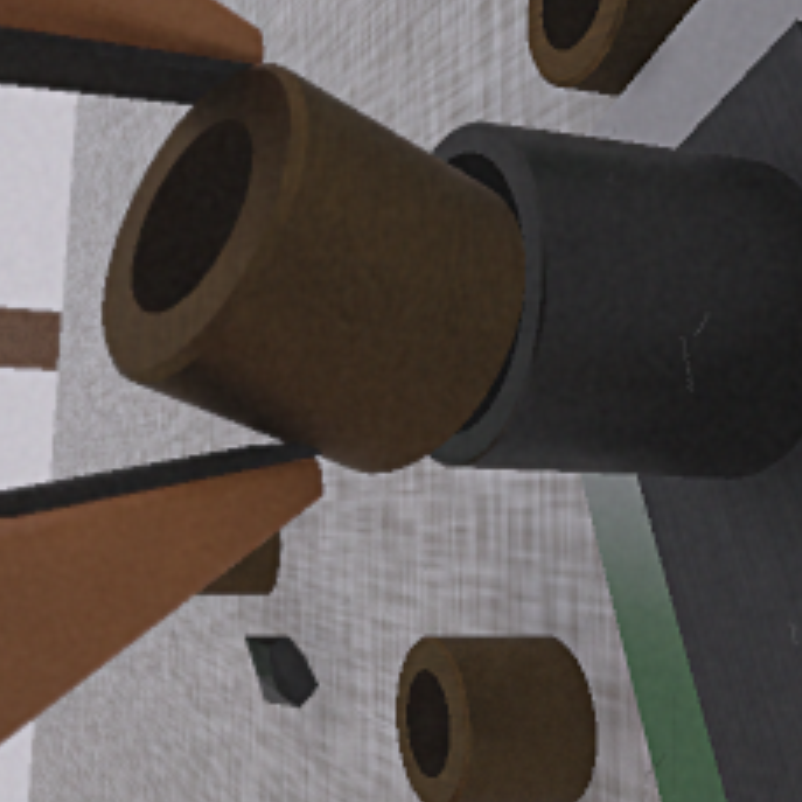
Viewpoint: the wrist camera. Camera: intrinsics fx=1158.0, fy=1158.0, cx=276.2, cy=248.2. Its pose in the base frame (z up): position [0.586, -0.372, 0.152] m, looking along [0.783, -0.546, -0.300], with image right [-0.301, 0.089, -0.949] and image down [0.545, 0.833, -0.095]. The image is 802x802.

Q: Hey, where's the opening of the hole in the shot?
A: (453, 292)
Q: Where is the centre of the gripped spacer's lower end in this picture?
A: (407, 322)
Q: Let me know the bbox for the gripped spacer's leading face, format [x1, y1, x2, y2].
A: [309, 182, 525, 473]
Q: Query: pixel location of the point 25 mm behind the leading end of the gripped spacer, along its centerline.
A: (198, 219)
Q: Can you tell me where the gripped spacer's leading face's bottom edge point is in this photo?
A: (356, 471)
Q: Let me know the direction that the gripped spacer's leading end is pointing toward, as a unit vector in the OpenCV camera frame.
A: [0.79, 0.39, 0.47]
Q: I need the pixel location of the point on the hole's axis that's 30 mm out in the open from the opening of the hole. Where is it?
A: (197, 268)
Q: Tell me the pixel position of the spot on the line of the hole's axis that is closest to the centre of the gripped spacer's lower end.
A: (352, 283)
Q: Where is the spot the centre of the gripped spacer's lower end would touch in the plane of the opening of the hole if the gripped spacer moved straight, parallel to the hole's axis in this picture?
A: (519, 331)
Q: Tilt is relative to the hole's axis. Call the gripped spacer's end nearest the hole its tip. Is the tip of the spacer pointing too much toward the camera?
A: No
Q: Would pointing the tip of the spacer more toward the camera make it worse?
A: No
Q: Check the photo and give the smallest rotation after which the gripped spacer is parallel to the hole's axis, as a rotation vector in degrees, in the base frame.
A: [-8, 20, 0]
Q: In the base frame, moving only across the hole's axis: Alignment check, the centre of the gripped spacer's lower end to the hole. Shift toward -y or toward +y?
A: -y
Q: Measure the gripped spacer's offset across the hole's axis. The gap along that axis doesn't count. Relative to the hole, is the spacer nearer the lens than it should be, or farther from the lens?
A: Nearer
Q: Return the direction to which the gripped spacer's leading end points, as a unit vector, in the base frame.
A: [0.35, 0.14, -0.93]
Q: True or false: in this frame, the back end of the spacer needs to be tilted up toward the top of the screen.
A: False
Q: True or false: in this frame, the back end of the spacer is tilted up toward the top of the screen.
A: True
